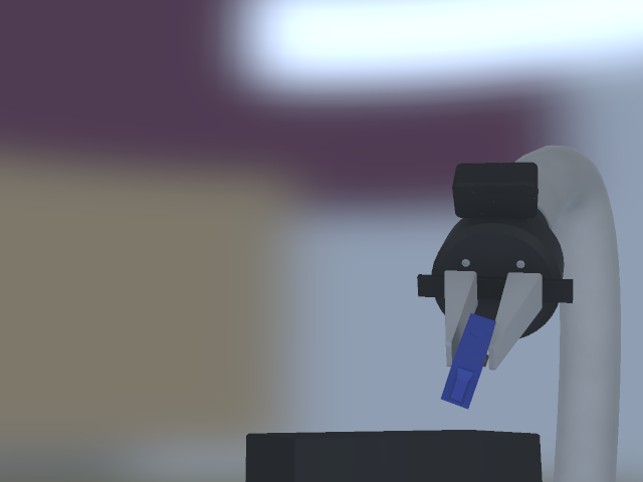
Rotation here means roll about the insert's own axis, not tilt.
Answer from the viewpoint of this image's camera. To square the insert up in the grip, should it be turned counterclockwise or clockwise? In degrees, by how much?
counterclockwise, 18°

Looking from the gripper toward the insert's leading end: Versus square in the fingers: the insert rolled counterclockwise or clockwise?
counterclockwise

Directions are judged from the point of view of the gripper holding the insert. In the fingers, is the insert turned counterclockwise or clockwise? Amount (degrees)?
counterclockwise, 18°

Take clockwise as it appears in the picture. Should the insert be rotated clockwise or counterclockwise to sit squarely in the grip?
counterclockwise
